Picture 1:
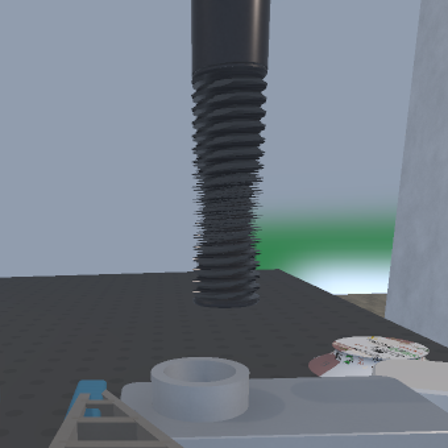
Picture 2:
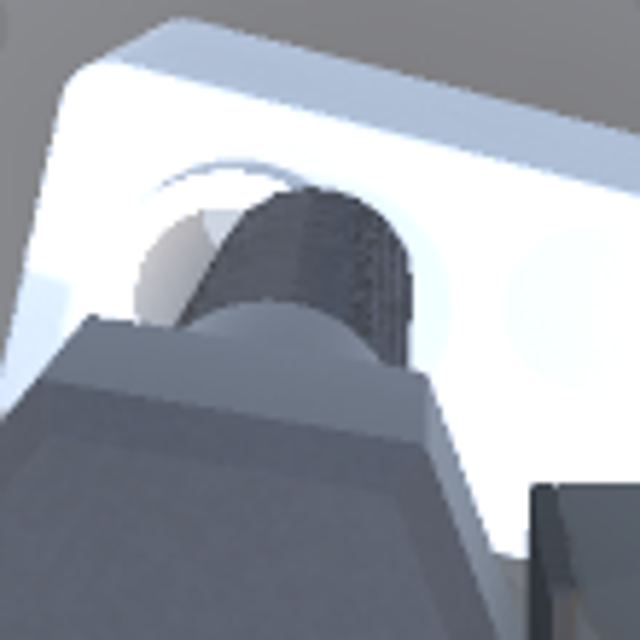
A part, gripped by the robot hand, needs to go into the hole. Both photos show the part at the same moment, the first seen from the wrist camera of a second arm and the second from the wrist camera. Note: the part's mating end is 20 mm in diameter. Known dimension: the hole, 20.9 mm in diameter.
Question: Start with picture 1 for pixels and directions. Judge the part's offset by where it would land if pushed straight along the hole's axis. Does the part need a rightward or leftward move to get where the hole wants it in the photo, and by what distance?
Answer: Leftward, 7.3 mm

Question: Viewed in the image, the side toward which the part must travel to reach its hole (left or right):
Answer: Left

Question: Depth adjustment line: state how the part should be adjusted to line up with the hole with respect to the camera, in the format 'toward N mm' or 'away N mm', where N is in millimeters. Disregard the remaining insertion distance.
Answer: toward 8.9 mm

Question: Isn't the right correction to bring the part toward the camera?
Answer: Yes
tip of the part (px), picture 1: (225, 302)
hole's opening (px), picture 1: (199, 370)
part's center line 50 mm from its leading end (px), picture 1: (228, 113)
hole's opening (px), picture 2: (230, 301)
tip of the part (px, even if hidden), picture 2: (313, 281)
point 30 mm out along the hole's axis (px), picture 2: (200, 363)
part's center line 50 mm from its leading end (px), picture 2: (277, 402)
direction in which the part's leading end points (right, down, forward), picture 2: [-0.01, -0.19, 0.98]
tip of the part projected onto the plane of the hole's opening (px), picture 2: (323, 250)
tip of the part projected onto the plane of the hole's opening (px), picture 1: (224, 361)

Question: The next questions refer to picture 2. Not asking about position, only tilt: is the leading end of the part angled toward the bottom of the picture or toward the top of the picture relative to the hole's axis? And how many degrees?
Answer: 0°

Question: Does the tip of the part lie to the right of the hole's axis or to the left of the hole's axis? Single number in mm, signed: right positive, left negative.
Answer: 10.1

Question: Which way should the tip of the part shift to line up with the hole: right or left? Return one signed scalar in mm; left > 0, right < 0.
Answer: 10.1
